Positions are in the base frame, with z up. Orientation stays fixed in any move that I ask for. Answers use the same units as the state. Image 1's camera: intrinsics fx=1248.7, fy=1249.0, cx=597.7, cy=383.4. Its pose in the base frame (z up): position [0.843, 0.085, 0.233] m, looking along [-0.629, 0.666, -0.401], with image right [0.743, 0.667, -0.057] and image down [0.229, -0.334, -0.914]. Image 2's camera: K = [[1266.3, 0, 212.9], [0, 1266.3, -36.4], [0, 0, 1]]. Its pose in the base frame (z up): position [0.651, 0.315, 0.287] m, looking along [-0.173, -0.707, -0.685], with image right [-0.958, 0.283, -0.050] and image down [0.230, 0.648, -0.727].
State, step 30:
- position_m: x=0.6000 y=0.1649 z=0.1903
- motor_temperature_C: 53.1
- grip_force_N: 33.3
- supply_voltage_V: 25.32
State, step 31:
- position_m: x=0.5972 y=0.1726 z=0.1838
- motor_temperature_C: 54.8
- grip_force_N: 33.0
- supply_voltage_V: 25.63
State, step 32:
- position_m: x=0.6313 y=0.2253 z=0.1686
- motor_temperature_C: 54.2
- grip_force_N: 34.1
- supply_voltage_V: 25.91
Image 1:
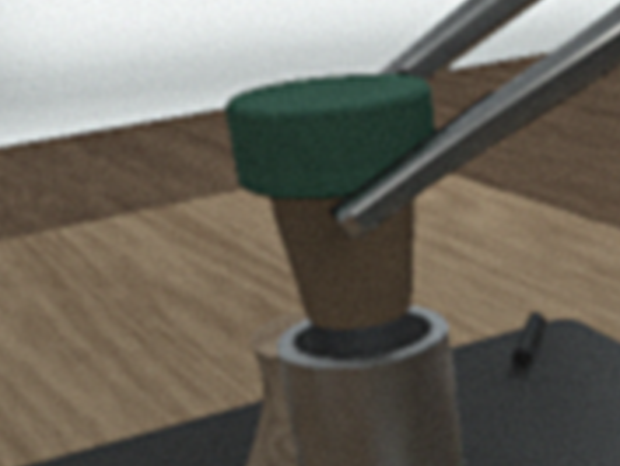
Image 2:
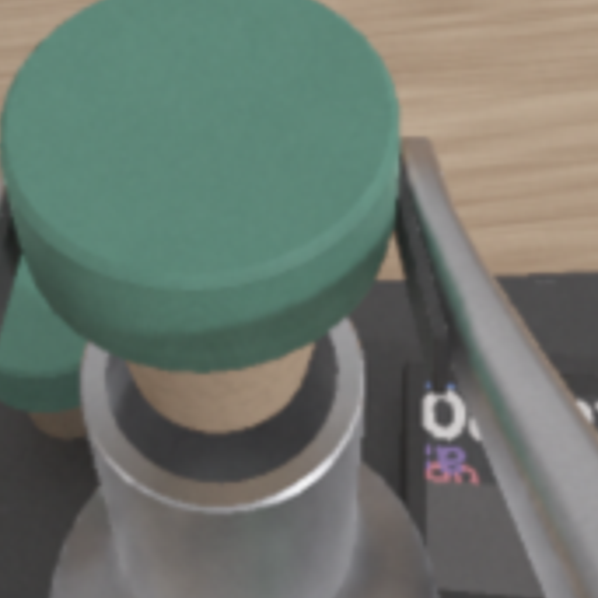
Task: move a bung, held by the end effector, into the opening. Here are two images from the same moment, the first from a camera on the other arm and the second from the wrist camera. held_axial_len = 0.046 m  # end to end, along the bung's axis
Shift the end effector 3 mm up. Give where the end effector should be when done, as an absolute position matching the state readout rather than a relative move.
x=0.6313 y=0.2253 z=0.1716
